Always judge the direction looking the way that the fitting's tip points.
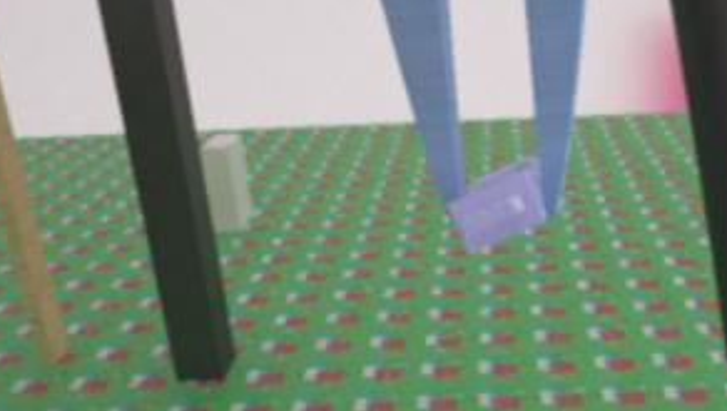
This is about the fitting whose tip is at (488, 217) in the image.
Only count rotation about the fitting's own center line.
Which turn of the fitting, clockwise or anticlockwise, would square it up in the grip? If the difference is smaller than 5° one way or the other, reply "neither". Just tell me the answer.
anticlockwise

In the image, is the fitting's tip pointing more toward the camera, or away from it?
toward
